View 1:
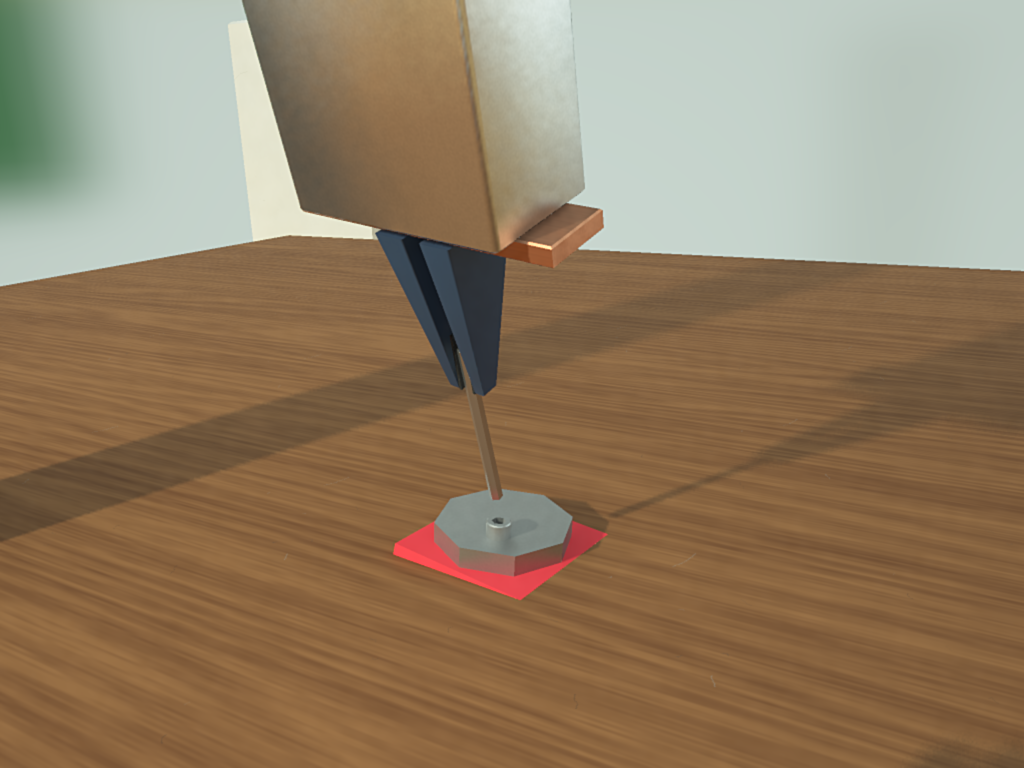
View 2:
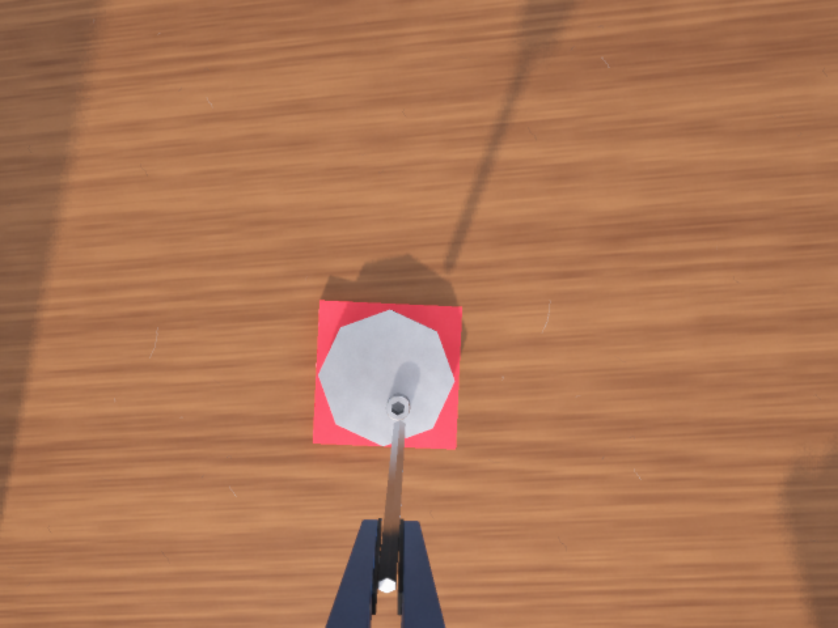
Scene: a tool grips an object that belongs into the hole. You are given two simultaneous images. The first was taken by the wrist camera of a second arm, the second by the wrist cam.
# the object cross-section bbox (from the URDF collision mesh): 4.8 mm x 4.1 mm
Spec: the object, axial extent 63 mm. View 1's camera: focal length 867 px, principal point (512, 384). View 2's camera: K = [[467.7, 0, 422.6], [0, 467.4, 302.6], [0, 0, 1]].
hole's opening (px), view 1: (498, 520)
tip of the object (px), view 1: (496, 496)
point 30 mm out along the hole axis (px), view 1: (501, 444)
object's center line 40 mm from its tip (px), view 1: (476, 406)
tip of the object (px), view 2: (399, 425)
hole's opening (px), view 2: (398, 408)
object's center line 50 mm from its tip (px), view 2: (390, 539)
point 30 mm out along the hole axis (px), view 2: (394, 429)
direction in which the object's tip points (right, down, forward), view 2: [0.00, -0.31, 0.95]
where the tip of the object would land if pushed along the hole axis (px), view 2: (400, 418)
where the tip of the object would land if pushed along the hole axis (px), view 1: (495, 525)
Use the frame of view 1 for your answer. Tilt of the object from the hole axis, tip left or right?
right
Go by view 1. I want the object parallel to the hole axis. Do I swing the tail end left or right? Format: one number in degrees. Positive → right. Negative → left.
10.8
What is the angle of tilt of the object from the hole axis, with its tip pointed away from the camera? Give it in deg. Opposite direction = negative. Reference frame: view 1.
15.3
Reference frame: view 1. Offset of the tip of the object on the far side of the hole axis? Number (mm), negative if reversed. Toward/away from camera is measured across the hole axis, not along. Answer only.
-3.5
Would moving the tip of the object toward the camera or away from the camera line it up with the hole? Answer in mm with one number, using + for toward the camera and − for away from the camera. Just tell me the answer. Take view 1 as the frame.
-3.5
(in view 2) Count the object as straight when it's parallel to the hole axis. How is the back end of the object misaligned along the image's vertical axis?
Tilted down
